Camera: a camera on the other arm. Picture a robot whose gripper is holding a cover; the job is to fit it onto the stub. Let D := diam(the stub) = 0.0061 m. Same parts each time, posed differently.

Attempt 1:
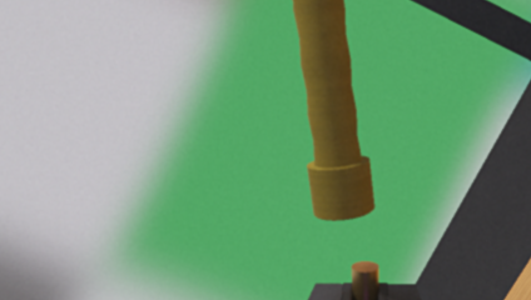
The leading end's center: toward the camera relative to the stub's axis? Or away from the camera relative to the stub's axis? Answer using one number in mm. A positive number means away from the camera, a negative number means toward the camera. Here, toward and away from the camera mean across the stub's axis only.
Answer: -2.9
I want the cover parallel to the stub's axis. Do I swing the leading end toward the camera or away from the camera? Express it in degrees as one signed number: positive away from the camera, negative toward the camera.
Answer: 1
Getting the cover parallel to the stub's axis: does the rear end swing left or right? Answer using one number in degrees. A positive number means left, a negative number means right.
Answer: -6
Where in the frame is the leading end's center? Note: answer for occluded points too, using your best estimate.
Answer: (344, 211)
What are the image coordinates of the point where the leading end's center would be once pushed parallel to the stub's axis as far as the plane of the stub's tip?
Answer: (345, 272)
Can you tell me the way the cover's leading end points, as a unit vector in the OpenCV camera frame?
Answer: [0.10, 0.95, 0.30]
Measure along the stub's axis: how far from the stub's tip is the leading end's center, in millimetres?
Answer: 13.9 mm

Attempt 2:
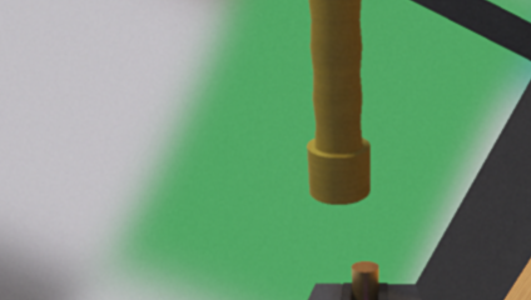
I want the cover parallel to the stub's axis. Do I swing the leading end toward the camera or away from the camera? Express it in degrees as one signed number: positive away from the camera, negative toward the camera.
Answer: -10
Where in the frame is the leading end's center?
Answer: (340, 191)
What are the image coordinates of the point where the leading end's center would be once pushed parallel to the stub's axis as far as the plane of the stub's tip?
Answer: (341, 266)
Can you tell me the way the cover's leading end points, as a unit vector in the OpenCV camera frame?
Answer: [-0.02, 0.88, 0.48]
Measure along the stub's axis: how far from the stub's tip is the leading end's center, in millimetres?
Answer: 17.3 mm

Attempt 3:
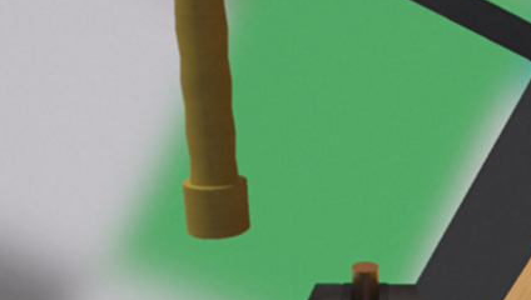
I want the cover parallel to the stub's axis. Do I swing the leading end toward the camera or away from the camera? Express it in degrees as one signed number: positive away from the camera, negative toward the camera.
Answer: 1
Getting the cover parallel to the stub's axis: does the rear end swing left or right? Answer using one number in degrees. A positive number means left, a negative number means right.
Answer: 0
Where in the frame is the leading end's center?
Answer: (219, 229)
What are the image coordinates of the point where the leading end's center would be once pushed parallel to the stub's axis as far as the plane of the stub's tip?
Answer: (222, 271)
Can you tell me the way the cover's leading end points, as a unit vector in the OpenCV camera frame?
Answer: [-0.01, 0.95, 0.31]
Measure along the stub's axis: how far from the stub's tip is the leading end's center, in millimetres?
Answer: 9.8 mm
